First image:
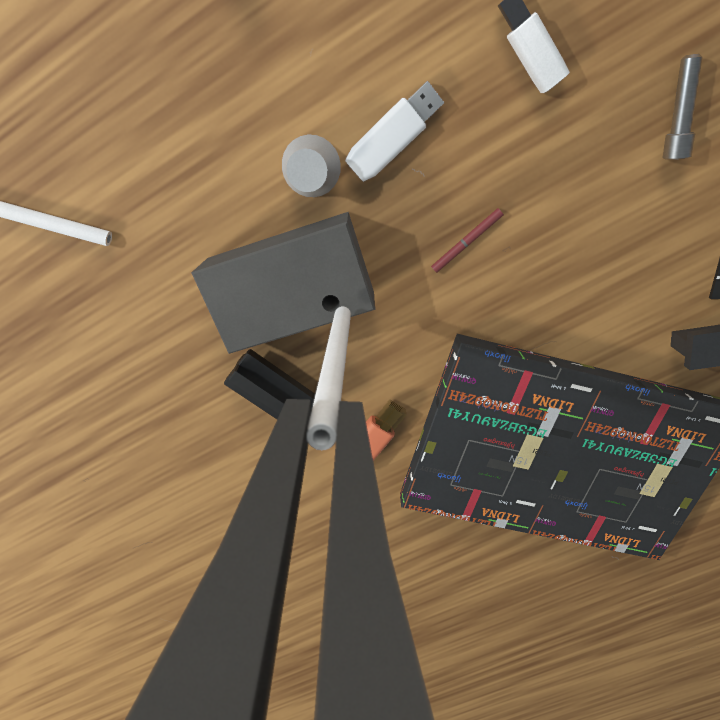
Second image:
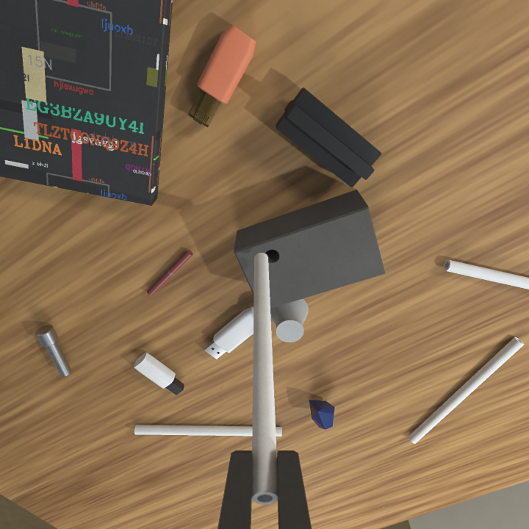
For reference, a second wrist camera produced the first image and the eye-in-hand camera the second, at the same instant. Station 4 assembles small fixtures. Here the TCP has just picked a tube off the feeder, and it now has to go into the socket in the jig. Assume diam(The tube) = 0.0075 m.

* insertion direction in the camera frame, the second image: [0.00, -0.48, 0.88]
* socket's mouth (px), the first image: [330, 303]
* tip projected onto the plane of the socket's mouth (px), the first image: [343, 309]
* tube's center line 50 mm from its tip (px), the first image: [337, 347]

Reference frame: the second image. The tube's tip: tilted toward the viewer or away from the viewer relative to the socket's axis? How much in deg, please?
toward, 5°

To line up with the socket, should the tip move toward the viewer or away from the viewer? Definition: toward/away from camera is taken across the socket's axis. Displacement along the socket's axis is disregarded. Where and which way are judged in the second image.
away

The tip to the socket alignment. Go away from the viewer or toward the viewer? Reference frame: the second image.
away
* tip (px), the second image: [261, 258]

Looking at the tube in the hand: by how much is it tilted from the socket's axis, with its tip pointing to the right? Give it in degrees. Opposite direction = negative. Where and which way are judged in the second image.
-1
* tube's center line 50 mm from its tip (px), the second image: [262, 321]
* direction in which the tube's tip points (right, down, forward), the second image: [-0.02, -0.56, 0.83]
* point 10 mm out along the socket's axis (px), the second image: [272, 264]
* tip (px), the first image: [342, 314]
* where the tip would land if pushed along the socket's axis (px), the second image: [261, 252]
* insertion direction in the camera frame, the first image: [0.00, -0.42, 0.91]
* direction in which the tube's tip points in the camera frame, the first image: [0.01, -0.33, 0.94]
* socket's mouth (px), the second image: [272, 256]
